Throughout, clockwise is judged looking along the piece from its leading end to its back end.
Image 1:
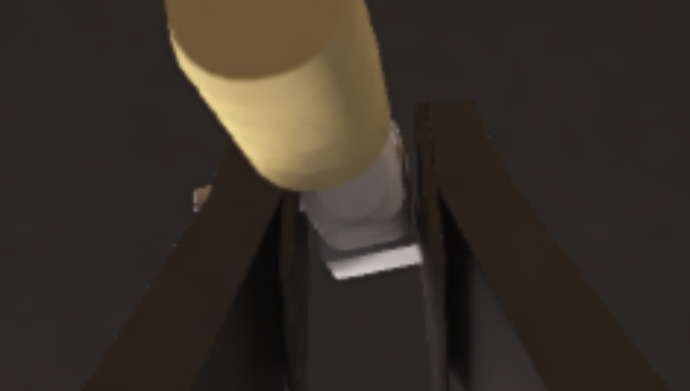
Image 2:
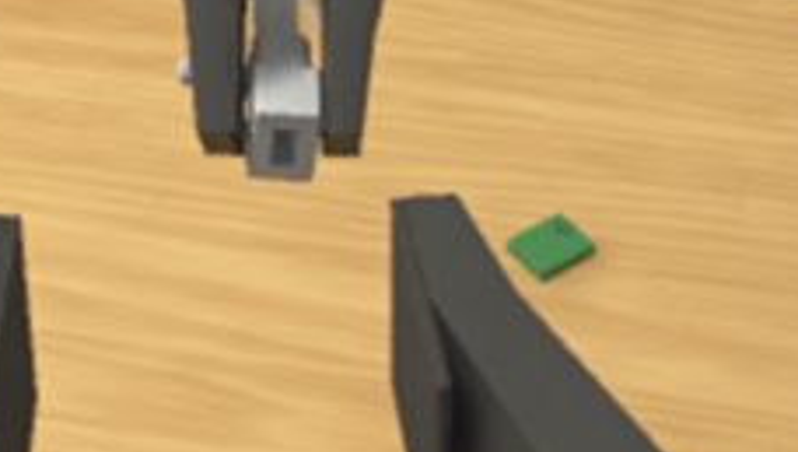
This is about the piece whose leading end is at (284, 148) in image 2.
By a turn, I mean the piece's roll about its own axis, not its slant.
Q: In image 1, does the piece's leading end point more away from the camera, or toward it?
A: away
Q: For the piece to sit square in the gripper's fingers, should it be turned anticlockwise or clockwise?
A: anticlockwise
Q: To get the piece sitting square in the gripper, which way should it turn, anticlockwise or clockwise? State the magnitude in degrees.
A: anticlockwise, 8°
